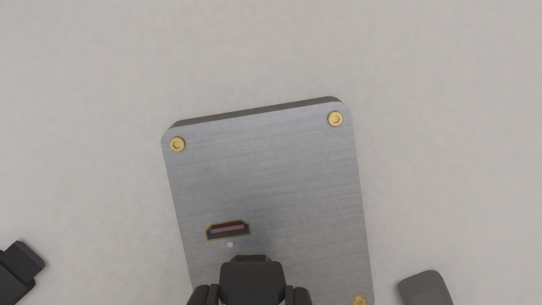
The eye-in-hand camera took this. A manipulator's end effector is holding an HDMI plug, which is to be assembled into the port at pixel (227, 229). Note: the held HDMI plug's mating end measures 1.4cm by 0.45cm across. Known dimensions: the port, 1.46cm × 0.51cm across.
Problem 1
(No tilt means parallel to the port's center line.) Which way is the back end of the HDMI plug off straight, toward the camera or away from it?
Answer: Toward the camera, by 5°.
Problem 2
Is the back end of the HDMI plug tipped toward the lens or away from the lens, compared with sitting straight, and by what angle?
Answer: Toward the lens, 5°
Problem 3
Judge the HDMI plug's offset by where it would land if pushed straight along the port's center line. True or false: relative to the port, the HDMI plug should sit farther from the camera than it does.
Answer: False
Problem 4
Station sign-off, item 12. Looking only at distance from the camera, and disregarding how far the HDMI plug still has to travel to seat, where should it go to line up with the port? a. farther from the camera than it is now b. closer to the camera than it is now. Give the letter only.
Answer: b
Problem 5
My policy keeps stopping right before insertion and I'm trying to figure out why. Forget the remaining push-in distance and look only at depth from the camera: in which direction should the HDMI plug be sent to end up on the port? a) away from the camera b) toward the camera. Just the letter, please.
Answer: b
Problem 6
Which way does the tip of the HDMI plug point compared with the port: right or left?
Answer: Left
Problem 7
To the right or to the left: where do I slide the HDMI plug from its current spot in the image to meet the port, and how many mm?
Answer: To the left, 9.0 mm
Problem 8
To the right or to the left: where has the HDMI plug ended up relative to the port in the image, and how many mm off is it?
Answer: To the right, 9.0 mm
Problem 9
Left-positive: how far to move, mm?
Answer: 9.0 mm
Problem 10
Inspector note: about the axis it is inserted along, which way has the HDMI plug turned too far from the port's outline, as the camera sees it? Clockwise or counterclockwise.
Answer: clockwise
